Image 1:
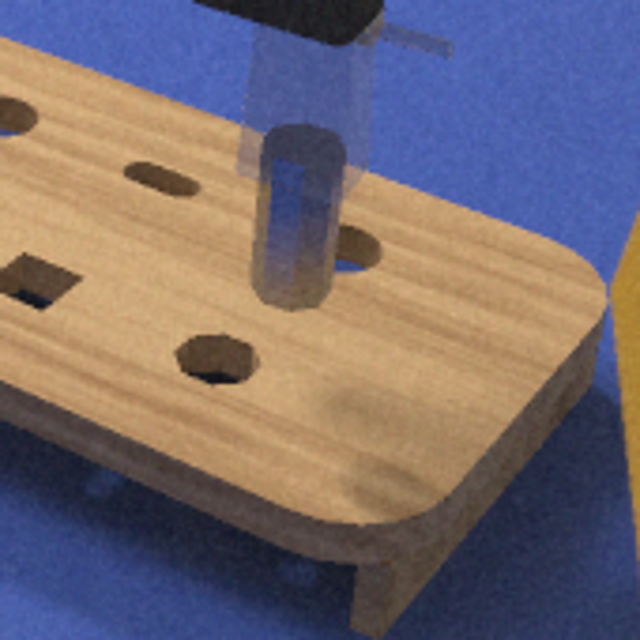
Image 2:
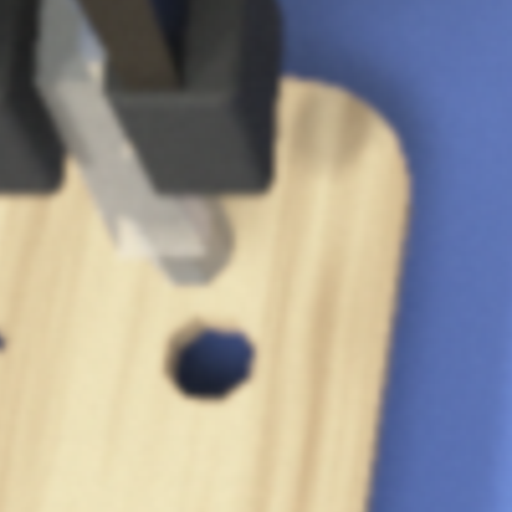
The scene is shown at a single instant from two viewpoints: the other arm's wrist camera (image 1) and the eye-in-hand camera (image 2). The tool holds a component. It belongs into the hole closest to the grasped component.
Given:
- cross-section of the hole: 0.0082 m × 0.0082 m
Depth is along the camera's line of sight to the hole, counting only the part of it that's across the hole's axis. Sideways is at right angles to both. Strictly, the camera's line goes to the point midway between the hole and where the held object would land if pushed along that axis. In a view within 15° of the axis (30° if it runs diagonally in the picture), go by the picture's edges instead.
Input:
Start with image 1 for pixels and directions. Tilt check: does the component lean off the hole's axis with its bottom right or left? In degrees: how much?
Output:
0°

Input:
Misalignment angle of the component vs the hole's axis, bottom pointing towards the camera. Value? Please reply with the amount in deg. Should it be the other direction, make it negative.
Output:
0

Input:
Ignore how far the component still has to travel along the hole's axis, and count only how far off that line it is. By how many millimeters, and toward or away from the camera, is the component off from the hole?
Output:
2.5 mm toward the camera.
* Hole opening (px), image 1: [217, 359]
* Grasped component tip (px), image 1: [290, 289]
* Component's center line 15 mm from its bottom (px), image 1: [303, 155]
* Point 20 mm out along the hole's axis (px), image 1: [233, 186]
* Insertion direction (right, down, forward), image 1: [-0.05, 0.90, 0.44]
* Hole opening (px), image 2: [209, 357]
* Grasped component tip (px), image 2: [193, 248]
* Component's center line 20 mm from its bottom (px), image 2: [151, 167]
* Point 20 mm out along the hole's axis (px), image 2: [168, 289]
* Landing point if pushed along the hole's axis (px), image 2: [214, 286]
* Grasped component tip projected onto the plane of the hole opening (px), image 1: [280, 380]

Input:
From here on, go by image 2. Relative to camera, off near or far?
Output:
Far

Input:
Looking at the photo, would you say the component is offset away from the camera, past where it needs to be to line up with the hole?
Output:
Yes
